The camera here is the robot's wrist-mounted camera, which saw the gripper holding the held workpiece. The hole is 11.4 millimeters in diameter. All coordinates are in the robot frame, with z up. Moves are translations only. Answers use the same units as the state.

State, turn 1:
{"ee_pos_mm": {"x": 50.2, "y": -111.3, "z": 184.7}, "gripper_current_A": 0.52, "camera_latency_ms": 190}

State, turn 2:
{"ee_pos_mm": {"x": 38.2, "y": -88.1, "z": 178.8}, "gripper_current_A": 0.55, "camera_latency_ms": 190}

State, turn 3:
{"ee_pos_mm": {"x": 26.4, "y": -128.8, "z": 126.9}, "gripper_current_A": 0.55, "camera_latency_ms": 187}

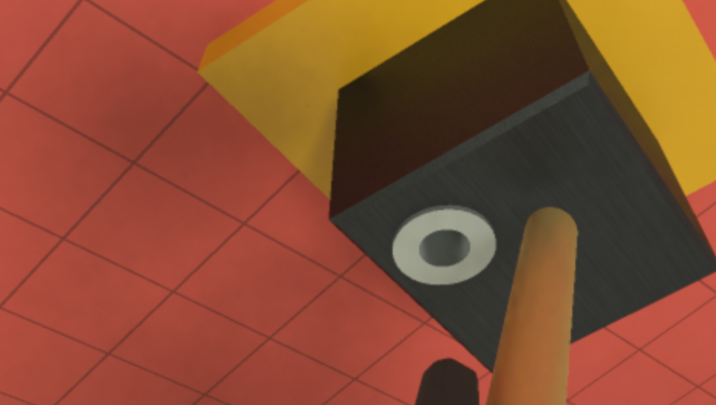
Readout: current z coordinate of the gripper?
126.9 mm
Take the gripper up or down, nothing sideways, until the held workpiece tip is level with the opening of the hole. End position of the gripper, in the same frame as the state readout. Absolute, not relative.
{"x": 26.4, "y": -128.8, "z": 118.1}
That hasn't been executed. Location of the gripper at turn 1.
{"x": 50.2, "y": -111.3, "z": 184.7}
